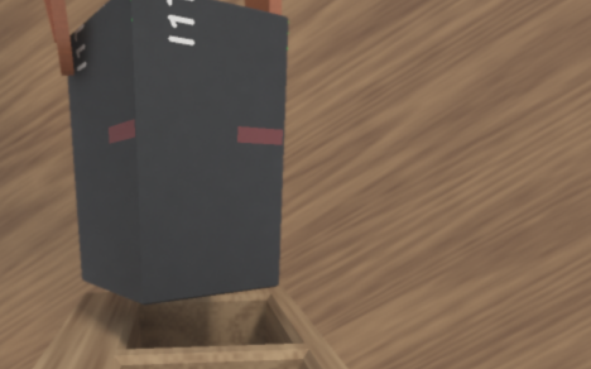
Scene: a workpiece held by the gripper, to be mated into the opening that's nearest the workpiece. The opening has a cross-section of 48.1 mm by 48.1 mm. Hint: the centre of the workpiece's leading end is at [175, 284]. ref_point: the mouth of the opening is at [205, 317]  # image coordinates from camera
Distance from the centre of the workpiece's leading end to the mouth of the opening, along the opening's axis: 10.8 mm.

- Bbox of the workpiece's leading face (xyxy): [84, 269, 275, 305]
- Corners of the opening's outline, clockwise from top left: [138, 299], [266, 294], [296, 340], [124, 346]
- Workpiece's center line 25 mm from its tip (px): [174, 204]
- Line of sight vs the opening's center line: 72°
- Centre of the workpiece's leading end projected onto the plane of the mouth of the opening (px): [176, 315]
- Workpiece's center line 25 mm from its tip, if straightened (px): [172, 204]
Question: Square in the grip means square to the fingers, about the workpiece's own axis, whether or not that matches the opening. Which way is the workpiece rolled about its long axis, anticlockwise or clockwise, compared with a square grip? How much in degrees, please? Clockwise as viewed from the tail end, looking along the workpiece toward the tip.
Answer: 19° anticlockwise
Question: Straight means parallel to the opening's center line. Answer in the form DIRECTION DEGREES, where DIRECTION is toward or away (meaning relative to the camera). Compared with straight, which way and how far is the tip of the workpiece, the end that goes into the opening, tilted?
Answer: toward 4
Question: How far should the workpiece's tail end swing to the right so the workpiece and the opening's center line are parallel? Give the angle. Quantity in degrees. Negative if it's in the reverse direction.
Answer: -1
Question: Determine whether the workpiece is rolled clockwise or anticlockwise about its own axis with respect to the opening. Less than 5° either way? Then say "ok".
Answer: Anticlockwise
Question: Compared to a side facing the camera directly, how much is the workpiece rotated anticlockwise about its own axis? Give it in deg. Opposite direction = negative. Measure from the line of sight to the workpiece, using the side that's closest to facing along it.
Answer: +30
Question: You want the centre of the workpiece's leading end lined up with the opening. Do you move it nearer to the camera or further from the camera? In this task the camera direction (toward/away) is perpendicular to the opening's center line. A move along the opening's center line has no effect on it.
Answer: Nearer
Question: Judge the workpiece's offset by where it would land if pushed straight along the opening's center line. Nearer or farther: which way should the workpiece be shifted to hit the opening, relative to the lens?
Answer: Nearer
